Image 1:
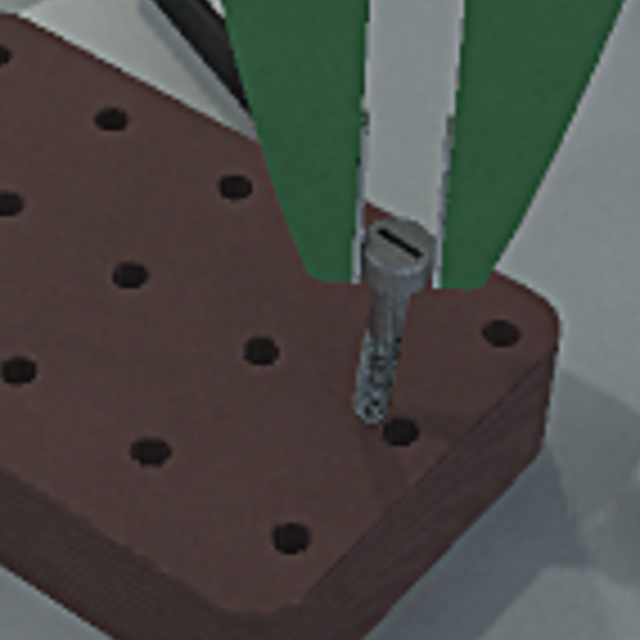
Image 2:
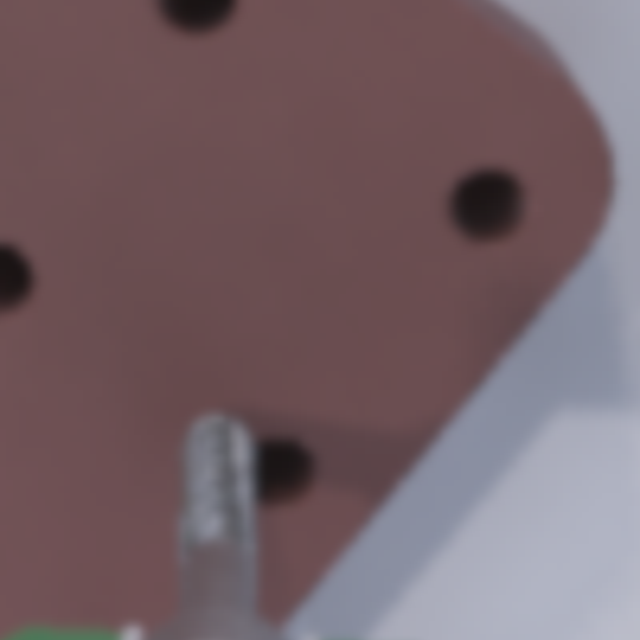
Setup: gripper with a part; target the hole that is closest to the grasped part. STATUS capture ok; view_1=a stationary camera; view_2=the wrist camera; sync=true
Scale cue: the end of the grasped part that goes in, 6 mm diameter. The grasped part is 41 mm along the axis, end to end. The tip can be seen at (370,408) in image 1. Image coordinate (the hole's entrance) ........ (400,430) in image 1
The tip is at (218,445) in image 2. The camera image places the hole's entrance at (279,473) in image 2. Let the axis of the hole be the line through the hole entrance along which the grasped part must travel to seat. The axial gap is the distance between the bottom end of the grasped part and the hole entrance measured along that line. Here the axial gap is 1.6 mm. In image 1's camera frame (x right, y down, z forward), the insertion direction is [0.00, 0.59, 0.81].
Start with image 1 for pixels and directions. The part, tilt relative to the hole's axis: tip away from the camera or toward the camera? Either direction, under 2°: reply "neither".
away
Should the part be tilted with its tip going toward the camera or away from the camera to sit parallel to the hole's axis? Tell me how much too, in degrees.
5° toward
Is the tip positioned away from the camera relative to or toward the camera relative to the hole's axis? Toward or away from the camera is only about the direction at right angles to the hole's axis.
away
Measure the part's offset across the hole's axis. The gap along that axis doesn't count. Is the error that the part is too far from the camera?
Yes
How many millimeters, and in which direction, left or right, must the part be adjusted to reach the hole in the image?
5 mm, right
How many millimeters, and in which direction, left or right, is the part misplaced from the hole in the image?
5 mm, left
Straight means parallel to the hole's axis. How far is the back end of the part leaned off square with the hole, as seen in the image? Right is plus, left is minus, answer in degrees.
4°
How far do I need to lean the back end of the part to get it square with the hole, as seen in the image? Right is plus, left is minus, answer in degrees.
-4°
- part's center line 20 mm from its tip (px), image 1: (383,332)
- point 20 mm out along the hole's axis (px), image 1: (407,346)
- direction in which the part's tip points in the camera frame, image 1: [-0.06, 0.51, 0.86]
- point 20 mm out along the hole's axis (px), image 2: (270,572)
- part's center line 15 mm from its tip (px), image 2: (217,531)
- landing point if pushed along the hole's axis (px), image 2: (219,438)
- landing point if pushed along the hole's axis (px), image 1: (369,415)
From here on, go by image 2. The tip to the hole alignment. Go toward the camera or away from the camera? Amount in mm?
3 mm away
